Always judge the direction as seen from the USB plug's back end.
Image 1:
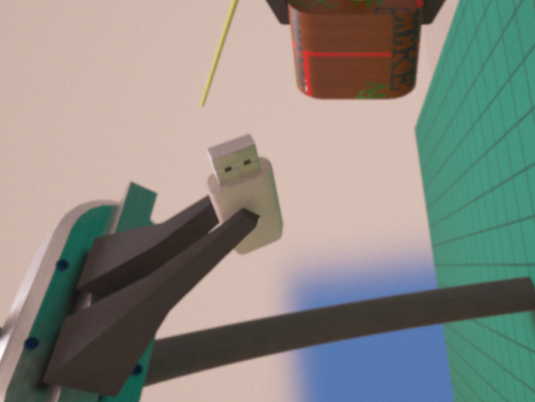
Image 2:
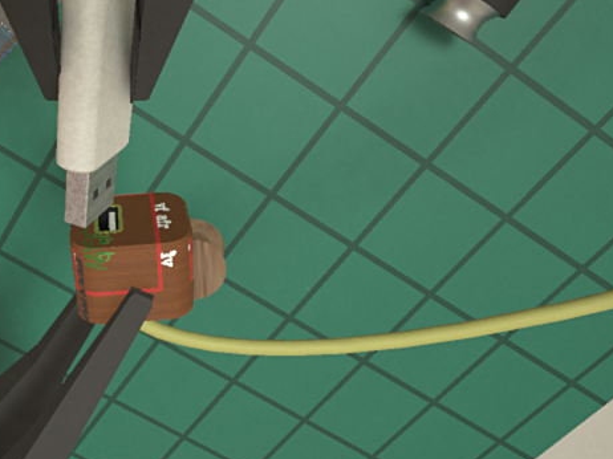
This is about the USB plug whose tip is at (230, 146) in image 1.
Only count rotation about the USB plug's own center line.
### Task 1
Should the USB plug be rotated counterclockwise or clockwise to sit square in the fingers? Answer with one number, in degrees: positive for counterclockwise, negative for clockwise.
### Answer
27
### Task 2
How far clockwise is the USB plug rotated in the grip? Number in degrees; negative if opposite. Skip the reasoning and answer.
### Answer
27
